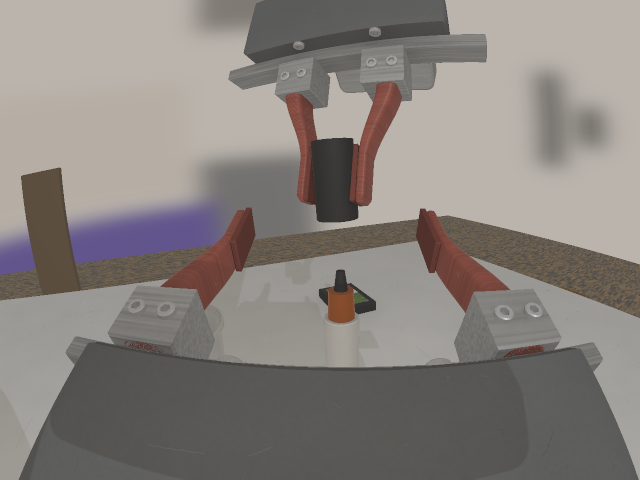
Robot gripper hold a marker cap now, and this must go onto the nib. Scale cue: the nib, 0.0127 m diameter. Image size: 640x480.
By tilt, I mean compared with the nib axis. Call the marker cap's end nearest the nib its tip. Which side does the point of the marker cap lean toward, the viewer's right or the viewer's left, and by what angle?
The viewer's right, 2°
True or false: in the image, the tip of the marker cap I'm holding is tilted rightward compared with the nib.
True
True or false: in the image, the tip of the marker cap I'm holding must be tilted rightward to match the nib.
False
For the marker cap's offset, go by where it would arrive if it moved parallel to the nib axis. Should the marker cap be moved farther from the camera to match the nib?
Yes
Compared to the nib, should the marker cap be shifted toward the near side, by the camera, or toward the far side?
Toward the far side, 9.1 mm.
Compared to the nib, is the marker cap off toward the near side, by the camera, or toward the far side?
Toward the near side, 9.1 mm.
